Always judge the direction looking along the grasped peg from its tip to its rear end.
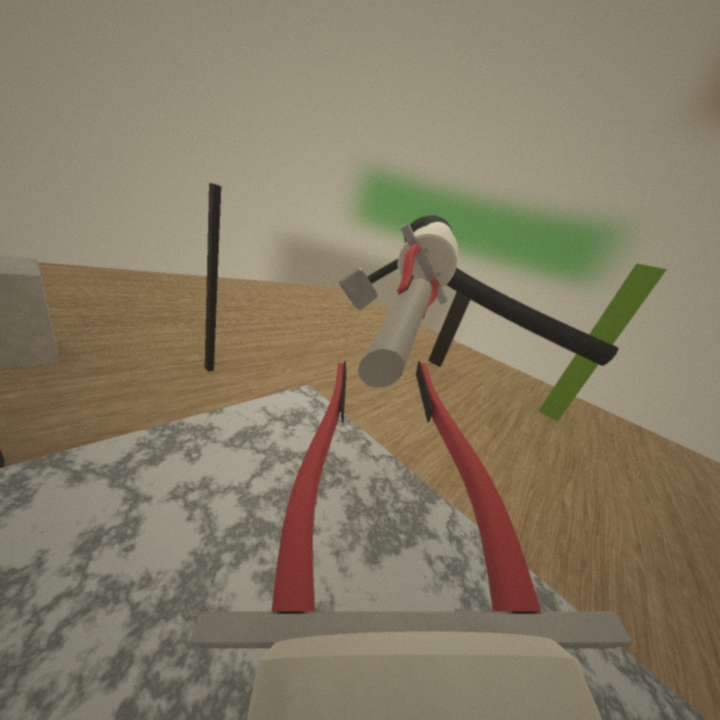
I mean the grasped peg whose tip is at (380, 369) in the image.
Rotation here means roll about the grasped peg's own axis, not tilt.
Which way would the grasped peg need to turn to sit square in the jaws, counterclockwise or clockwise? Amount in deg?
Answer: Clockwise, 19.6°
